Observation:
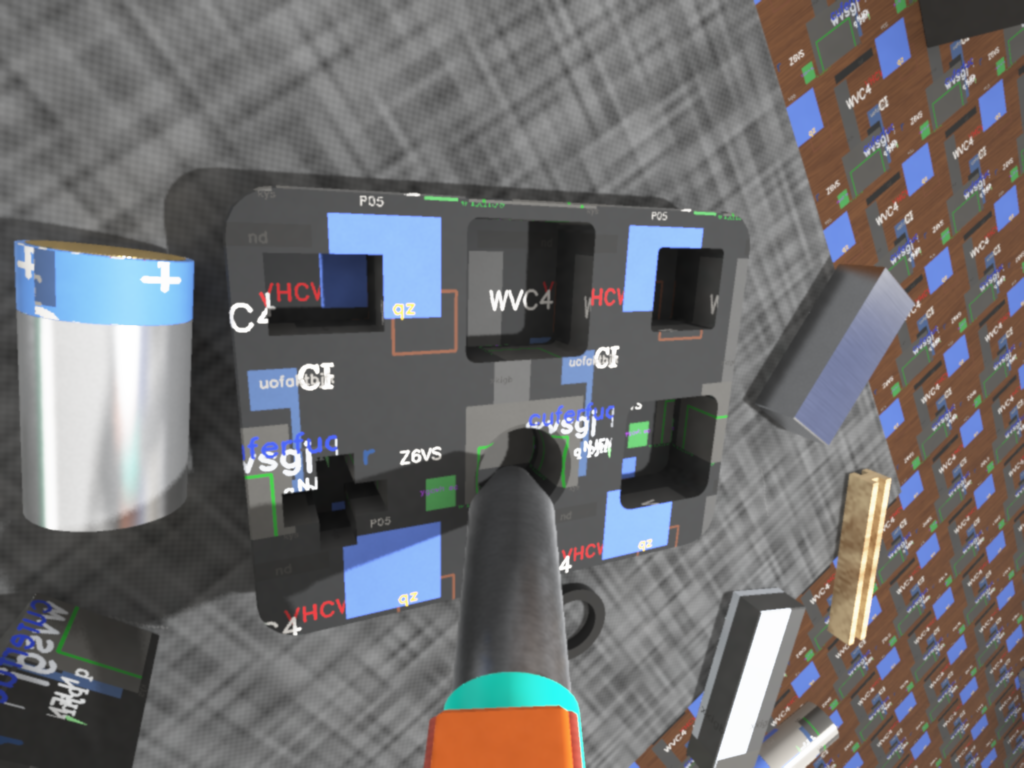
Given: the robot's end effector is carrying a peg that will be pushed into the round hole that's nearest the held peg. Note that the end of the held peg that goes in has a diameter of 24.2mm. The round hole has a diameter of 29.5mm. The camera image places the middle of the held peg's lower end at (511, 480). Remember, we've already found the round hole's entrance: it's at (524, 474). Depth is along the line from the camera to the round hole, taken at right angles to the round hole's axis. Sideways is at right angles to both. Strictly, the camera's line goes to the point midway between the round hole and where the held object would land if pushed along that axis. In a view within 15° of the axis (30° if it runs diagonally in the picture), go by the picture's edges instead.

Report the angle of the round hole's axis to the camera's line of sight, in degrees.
35

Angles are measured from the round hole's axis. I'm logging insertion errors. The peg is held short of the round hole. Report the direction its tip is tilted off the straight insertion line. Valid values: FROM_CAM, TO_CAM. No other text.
FROM_CAM

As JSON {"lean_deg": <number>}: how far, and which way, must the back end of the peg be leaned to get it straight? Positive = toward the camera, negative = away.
{"lean_deg": -5}

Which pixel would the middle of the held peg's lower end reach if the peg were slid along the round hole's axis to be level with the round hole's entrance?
(506, 475)

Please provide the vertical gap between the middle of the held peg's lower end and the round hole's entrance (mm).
4.0

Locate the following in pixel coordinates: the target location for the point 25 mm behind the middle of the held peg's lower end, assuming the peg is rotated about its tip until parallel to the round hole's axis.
(549, 518)

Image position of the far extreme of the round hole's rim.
(551, 500)

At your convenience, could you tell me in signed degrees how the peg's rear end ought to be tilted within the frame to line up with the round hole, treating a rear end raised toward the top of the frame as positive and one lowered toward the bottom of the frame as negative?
+27°

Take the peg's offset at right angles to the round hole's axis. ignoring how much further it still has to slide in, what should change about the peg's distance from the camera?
make it farther

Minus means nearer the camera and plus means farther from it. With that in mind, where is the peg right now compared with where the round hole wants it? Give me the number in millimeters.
-4.5 mm

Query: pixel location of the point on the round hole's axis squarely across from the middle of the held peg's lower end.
(529, 479)

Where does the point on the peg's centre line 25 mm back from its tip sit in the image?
(511, 541)
